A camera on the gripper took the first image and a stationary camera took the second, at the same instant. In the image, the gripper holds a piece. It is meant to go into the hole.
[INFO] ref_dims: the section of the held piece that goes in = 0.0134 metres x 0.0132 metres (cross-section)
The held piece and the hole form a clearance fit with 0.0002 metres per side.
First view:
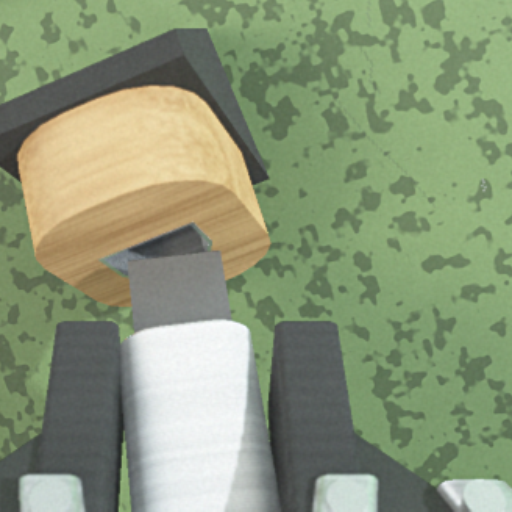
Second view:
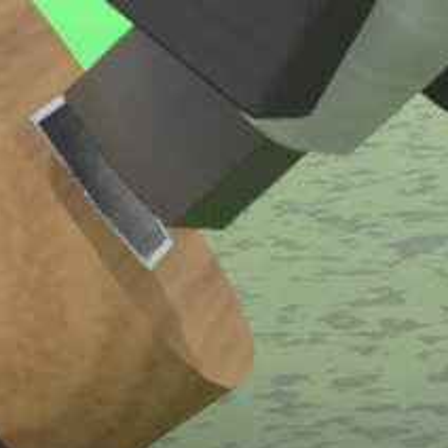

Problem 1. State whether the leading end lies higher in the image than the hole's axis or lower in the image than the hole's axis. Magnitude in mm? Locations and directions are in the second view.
1.0 mm lower
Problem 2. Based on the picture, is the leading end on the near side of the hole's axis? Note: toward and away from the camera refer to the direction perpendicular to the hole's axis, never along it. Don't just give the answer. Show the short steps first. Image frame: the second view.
The second view: leading end at (147, 166), hole at (106, 180)
The first view: leading end at (174, 275), hole at (163, 256)
Let g be the gap along the axis, d the offset away from the second view's camera, and s the offset downward in the second view
s ≈ 1.0 mm
In the second view it looks 3.3 mm out along the axis: 0.97 g + 0.26 d = 3.3
In the first view it looks 0.9 mm across the axis (right is positive): 0.97 d + 0.23 s = 0.9
Solving: g = 3.2 mm, d = 0.7 mm
=> No
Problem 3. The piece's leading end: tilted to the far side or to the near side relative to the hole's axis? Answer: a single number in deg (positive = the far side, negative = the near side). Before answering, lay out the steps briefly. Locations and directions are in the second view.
Leading end at (147, 166)
10 mm back along its center line: (236, 81)
If it were straight, that would be at (249, 92)
The difference has a component of 2.5 px to the near side
At about 2.65 px/mm, that's 2.5 / 2.65 = 0.9 mm
Its rear end leans asin(0.9 / 10) = 5° that way, so its leading end points to the far side
=> 5
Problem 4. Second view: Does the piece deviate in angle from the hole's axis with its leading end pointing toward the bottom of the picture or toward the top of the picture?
Down
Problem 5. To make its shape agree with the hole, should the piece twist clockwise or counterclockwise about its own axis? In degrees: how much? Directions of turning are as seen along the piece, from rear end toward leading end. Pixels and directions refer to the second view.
20 degrees counterclockwise
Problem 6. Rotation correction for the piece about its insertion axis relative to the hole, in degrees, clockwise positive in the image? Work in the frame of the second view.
-20
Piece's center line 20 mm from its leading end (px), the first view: (191, 406)
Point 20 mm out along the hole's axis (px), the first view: (197, 385)
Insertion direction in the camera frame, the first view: [-0.25, -0.83, 0.50]
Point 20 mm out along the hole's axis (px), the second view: (311, 32)
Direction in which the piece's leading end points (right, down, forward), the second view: [-0.69, 0.59, 0.42]
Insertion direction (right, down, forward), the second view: [-0.79, 0.52, 0.33]
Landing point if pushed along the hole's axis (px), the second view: (115, 189)
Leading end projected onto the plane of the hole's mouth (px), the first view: (169, 256)
